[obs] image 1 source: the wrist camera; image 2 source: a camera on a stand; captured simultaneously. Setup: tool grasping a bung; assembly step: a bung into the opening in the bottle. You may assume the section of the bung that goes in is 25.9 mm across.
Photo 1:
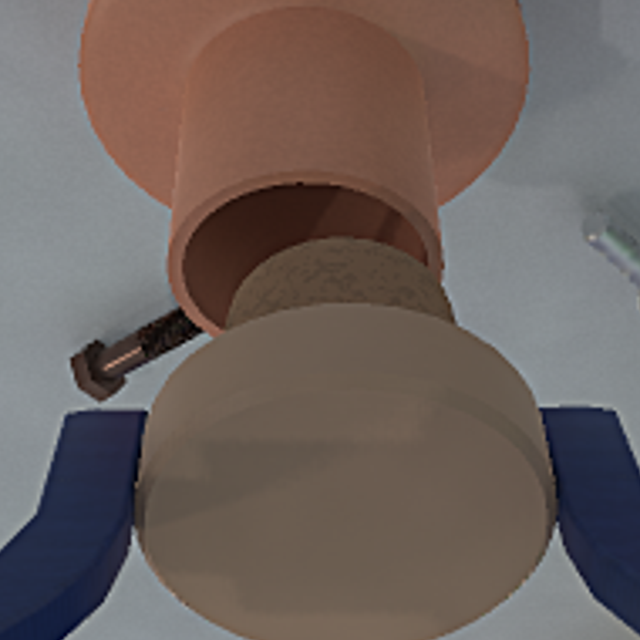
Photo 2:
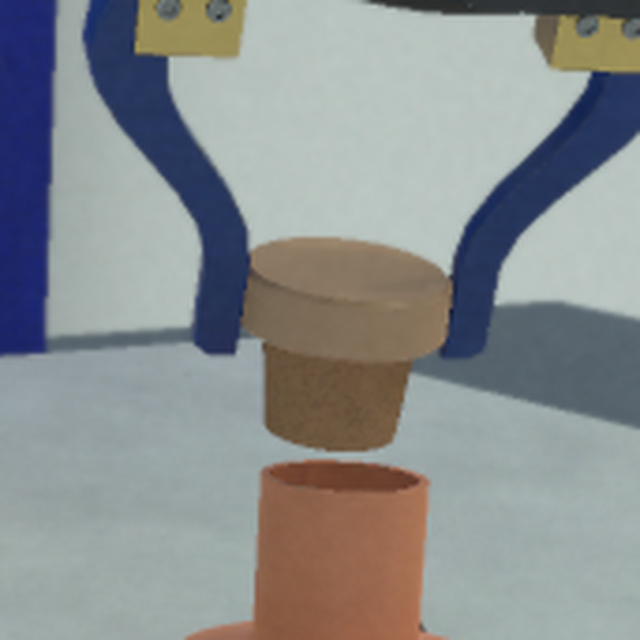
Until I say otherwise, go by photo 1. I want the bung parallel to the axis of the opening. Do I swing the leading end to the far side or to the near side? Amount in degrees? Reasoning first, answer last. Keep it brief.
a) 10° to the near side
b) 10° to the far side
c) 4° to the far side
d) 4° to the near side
Leading end at [340, 329]
20 mm back along its center line: [344, 469]
If it were straight, that would be at [345, 492]
The difference has a component of 21.0 px to the near side
At about 6.16 px/mm, that's 21.0 / 6.16 = 3.4 mm
Its tail end leans asin(3.4 / 20) = 10° that way, so its leading end points to the far side
So: a
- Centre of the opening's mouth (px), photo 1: [305, 273]
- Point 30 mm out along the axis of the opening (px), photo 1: [307, 510]
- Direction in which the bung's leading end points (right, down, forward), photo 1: [0.01, -0.47, 0.88]
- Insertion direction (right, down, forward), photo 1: [0.00, -0.61, 0.79]
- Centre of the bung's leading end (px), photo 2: [329, 428]
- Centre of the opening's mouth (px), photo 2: [345, 476]
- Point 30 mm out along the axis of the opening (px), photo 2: [355, 301]
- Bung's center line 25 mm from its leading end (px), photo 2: [345, 287]
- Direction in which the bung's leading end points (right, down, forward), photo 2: [-0.11, 0.87, 0.48]
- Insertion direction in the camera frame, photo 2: [-0.06, 0.94, 0.34]
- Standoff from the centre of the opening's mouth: 8.4 mm
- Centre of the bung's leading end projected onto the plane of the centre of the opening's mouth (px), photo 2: [326, 476]
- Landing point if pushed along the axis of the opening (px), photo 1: [338, 269]
